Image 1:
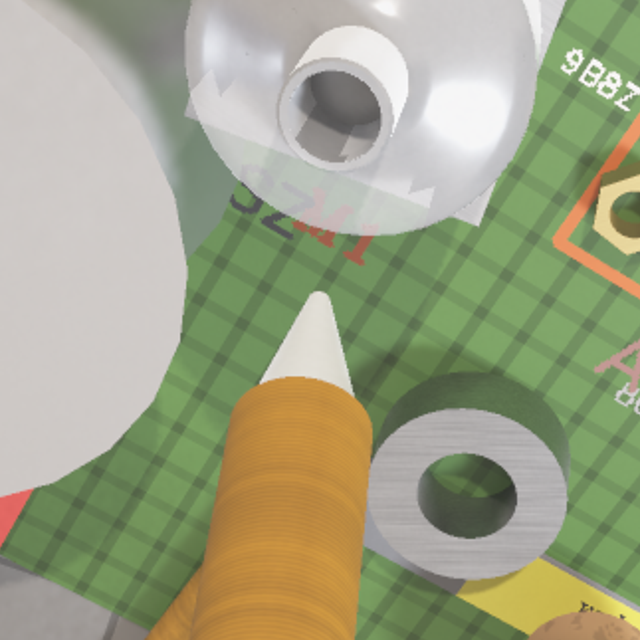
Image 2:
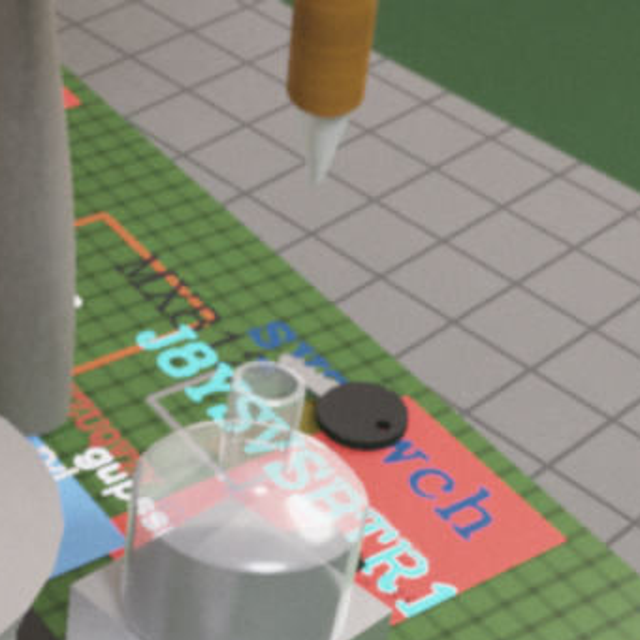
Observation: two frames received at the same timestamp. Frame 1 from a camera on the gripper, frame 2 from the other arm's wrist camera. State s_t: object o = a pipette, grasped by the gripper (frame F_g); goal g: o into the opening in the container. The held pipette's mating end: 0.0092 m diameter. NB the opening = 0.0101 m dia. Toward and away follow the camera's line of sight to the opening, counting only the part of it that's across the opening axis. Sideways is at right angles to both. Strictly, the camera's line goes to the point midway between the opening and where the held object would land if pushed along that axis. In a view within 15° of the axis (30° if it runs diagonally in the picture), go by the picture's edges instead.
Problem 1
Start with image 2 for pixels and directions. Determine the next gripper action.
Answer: Swing the pipette's tail end 2.6° to the right and 16.4° further from the camera, pivoting on its tip. Shift the pipette 2.2 mm to the left and 6.5 mm further from the camera. Then slide it straight in.
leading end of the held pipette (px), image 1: [319, 300]
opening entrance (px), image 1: [334, 117]
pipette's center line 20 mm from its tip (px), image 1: [298, 453]
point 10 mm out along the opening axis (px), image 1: [321, 140]
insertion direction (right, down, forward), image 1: [0.00, -0.42, 0.91]
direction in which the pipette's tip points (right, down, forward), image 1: [-0.04, -0.66, 0.75]
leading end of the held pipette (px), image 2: [316, 179]
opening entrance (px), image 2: [268, 381]
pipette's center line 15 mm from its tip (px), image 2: [324, 103]
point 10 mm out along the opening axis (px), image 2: [276, 332]
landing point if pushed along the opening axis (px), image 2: [277, 405]
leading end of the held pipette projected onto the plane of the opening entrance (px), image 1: [373, 168]

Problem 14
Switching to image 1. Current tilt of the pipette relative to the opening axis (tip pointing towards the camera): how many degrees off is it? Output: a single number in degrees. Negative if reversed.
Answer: 13.8

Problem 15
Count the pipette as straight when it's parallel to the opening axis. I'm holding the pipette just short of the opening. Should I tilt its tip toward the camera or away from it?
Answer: Away from the camera.

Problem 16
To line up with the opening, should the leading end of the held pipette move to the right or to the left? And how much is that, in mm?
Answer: 6.0 mm left

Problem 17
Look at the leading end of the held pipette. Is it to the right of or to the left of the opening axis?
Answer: right
